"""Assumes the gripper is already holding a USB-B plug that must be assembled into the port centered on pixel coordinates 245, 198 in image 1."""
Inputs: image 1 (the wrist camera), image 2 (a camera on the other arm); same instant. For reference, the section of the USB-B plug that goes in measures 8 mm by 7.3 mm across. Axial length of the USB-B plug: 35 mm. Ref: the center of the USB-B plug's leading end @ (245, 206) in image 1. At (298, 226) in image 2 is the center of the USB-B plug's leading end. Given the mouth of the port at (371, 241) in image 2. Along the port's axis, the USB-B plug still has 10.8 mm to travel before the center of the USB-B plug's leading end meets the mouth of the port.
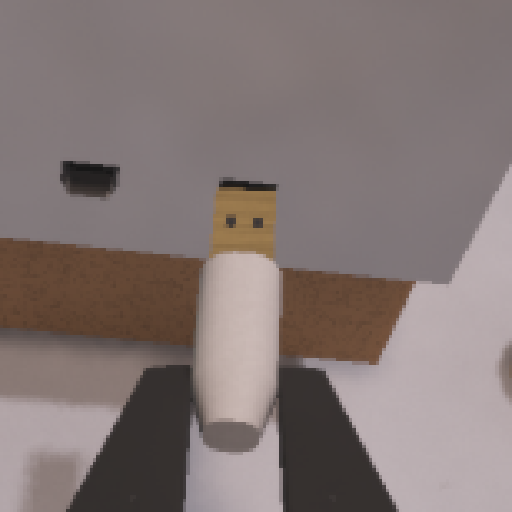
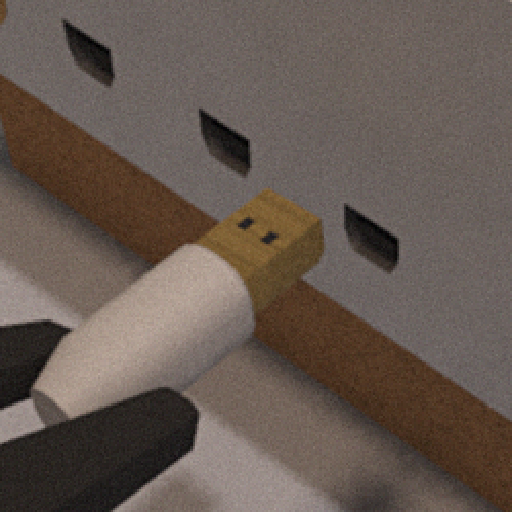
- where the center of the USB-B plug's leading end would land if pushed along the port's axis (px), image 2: (362, 170)
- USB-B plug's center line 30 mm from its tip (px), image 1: (233, 400)
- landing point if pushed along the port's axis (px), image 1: (247, 146)
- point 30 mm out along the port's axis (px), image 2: (193, 402)
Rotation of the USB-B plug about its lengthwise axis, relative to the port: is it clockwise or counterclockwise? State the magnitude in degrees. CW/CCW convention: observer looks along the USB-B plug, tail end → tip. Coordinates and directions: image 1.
counterclockwise, 8°
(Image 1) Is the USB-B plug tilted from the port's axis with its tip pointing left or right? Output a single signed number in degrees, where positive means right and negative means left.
1
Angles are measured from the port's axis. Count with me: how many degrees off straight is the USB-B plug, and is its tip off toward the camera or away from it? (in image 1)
2 degrees, away from the camera.
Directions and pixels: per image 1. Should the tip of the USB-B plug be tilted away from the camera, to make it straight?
No
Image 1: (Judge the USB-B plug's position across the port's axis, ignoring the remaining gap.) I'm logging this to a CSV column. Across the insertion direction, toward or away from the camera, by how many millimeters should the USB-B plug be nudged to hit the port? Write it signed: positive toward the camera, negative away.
-11.3
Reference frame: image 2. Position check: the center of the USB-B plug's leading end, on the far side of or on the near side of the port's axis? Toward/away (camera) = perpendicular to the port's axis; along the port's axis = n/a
near side
